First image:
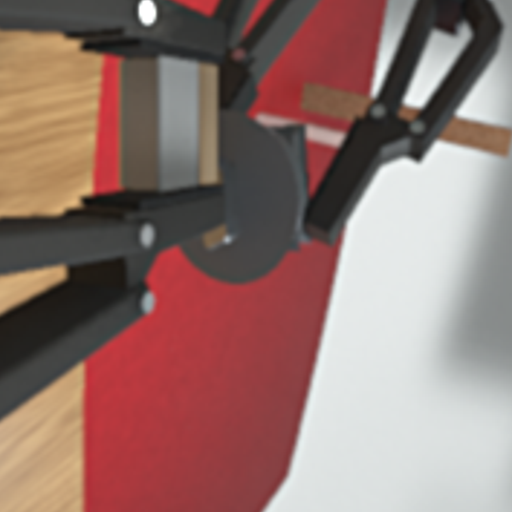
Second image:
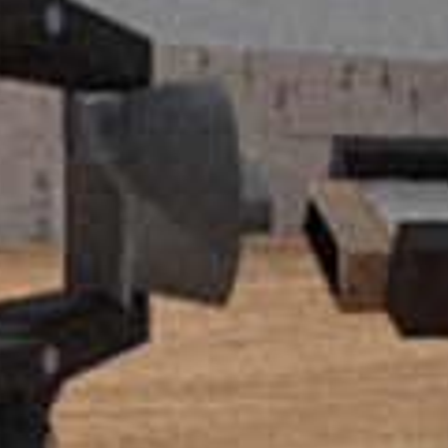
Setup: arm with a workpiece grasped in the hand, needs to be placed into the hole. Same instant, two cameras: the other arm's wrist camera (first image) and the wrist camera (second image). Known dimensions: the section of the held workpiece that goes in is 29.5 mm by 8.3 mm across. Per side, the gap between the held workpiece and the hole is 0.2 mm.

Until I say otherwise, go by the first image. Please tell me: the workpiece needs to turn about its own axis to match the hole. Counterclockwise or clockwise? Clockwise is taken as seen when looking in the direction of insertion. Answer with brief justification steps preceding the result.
Across its leading end, its midline runs from (209, 160) to (216, 247)
Matched to the hole, that would run from (211, 160) to (214, 247)
So it's rolled about 3° clockwise
Answer: counterclockwise
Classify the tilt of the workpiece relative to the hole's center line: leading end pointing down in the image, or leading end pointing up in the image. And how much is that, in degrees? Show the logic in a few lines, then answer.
Leading end at (212, 204)
30 mm back along its center line: (251, 189)
If it were straight, that would be at (251, 194)
The difference has a component of 5.1 px up in the image
At about 2.83 px/mm, that's 5.1 / 2.83 = 1.8 mm
Its back end leans asin(1.8 / 30) = 3° that way, so its leading end points down in the image
Answer: 3° down
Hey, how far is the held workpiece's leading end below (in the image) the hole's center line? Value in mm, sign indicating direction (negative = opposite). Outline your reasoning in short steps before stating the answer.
Leading end at (212, 204), hole at (198, 123)
Gap along the axis ≈ 8.2 mm
Pushed straight in, it lands at (200, 207)
Its miss has a component of 83.6 px down in the image
Scale that way ≈ 3.35 px/mm
Offset = 83.6 / 3.35 = 25.0 mm
Answer: 25.0
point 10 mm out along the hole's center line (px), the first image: (213, 123)
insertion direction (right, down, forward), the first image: [-0.41, 0.00, -0.91]
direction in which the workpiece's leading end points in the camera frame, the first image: [-0.42, 0.06, -0.91]
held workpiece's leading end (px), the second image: (259, 189)
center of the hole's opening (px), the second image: (321, 241)
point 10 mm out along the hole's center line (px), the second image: (271, 241)
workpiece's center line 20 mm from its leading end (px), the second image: (168, 189)
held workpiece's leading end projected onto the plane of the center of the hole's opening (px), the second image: (295, 189)
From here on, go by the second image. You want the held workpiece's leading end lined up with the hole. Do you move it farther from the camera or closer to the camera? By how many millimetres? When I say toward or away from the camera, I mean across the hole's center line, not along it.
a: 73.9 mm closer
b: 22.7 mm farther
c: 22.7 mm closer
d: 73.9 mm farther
c
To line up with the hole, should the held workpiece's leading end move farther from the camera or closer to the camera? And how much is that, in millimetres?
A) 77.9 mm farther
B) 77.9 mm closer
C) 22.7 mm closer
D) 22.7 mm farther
C
